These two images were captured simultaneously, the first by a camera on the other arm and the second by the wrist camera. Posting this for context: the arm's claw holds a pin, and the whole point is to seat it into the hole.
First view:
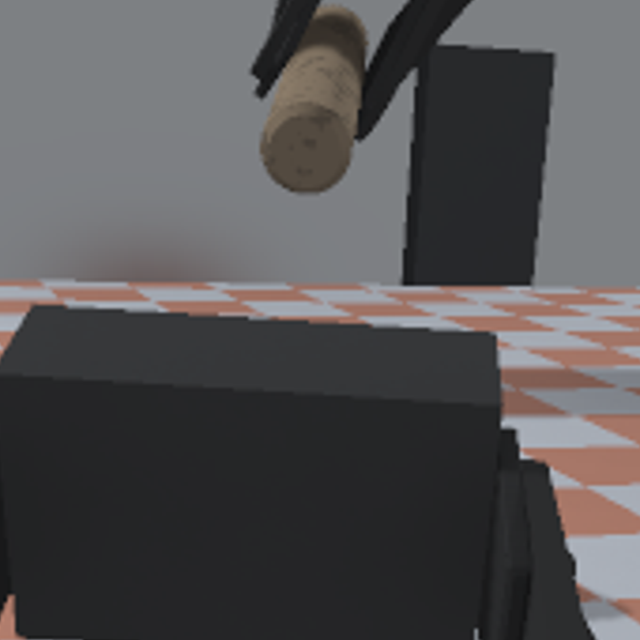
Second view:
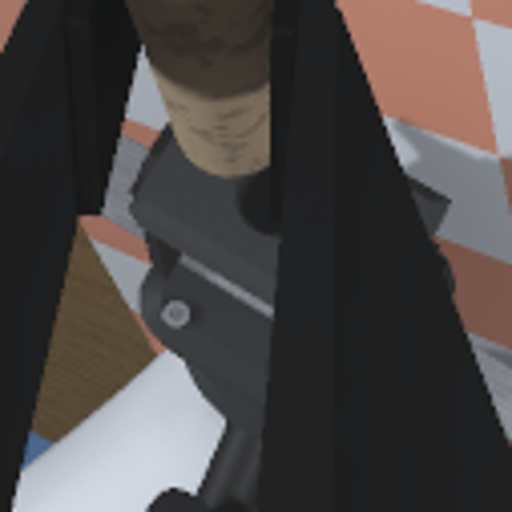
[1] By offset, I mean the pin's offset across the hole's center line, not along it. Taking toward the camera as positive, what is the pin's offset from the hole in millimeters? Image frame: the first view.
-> 7.1 mm

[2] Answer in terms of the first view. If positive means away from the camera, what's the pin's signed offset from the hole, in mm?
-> -7.1 mm
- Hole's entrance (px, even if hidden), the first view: (241, 441)
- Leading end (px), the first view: (305, 151)
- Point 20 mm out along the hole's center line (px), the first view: (262, 351)
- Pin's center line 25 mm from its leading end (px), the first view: (318, 100)
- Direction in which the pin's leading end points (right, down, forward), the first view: [-0.05, 0.55, -0.83]
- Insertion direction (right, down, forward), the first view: [-0.05, 0.55, -0.83]
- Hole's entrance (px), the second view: (278, 191)
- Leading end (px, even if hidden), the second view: (233, 121)
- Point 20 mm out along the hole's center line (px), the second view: (274, 159)
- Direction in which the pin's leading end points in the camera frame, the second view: [0.00, 0.28, 0.96]
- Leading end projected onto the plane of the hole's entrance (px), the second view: (258, 238)
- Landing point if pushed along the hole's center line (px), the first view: (252, 369)

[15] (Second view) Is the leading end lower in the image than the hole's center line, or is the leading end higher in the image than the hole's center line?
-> Lower

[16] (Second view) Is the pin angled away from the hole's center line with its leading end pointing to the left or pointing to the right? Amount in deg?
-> 0°
